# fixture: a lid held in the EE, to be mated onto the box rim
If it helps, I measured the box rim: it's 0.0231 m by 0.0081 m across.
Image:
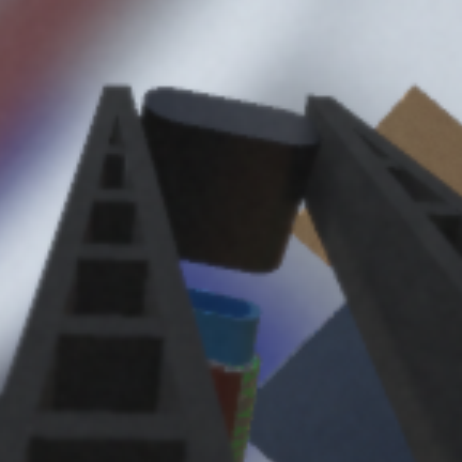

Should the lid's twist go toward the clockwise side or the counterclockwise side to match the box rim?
clockwise
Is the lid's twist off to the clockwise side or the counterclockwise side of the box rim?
counterclockwise
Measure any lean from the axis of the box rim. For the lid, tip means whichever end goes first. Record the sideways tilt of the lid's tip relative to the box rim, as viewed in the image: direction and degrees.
Left, 6°
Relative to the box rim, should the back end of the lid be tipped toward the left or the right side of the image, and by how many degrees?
Toward the left side, 6 degrees
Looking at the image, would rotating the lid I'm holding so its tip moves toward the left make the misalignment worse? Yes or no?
Yes
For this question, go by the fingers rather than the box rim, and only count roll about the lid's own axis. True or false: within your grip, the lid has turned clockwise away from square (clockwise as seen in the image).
True
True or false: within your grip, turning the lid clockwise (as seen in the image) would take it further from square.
True
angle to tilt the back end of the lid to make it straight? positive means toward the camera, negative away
-9°
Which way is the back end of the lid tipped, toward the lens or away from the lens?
Toward the lens
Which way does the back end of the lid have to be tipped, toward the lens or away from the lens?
Away from the lens
